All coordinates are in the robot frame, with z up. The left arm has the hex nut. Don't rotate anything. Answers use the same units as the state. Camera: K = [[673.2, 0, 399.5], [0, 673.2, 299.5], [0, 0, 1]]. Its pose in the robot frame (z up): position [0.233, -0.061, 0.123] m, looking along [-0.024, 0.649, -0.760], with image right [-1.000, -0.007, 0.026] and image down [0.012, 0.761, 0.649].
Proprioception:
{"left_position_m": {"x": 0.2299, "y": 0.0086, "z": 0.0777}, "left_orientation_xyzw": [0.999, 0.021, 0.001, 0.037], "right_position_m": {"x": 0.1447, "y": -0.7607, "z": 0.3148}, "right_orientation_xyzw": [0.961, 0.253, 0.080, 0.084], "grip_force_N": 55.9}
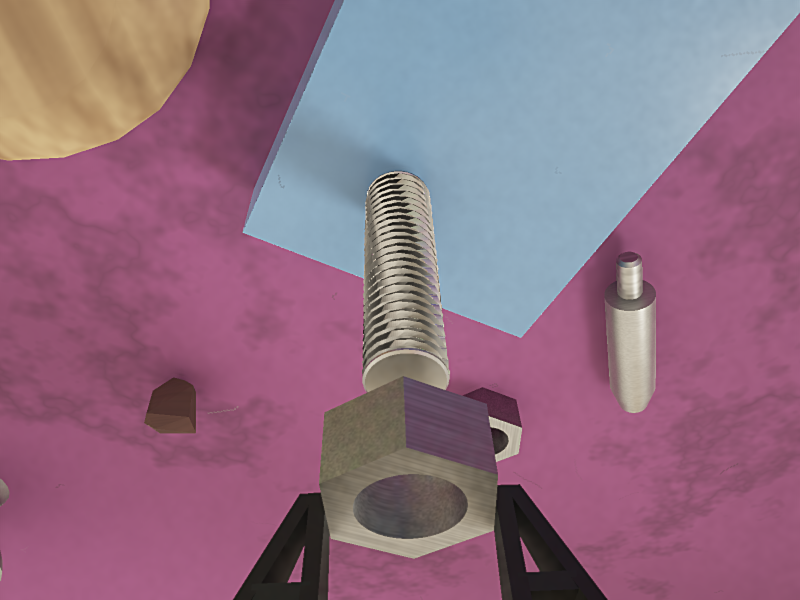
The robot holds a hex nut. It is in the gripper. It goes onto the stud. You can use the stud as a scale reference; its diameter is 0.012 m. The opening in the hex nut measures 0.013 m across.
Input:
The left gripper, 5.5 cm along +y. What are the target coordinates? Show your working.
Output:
Now at {"x": 0.2299, "y": 0.0086, "z": 0.0777}
Move by {"x": 0.0000, "y": 0.0550, "z": 0.0000}
x: 0.2299 + 0.0000 = 0.2299
y: 0.0086 + 0.0550 = 0.0636
z: 0.0777 + 0.0000 = 0.0777
Answer: {"x": 0.2299, "y": 0.0636, "z": 0.0777}
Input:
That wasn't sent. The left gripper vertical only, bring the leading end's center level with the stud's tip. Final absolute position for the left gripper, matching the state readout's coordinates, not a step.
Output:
{"x": 0.2299, "y": 0.0086, "z": 0.0695}
